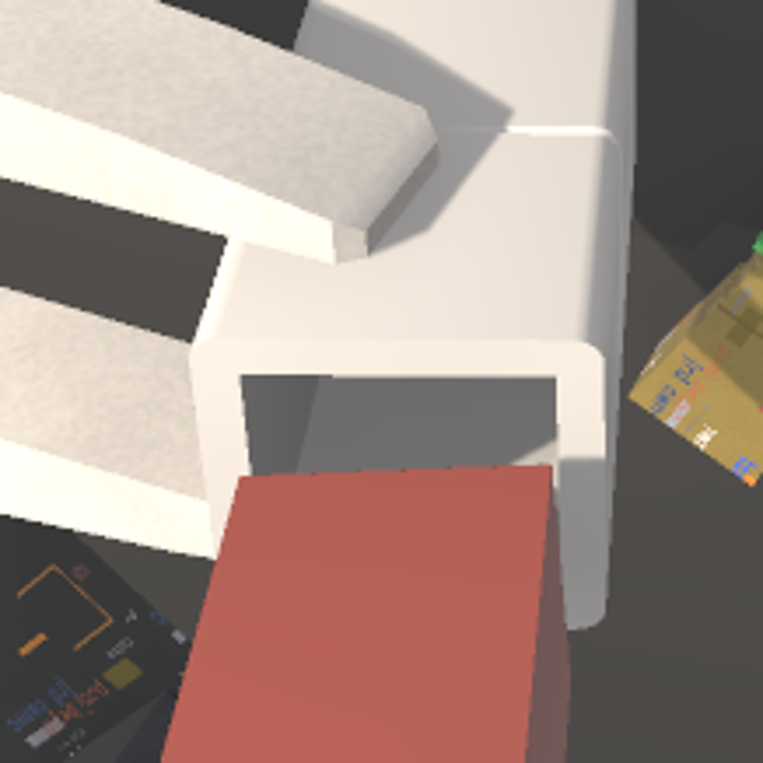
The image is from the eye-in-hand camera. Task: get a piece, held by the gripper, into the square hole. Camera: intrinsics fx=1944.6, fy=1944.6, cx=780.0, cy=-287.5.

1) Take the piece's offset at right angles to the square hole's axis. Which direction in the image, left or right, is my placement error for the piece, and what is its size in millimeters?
Right, 1.5 mm
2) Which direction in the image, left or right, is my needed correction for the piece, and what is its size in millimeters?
Left, 1.5 mm
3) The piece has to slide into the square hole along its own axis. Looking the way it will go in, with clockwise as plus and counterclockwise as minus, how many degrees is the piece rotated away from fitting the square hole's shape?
-3°
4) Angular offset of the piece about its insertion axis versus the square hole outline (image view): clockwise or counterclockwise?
counterclockwise
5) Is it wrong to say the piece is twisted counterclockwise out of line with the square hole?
No
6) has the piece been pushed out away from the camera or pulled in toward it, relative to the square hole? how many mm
pushed out away from the camera, 3.6 mm
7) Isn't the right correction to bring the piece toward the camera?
Yes
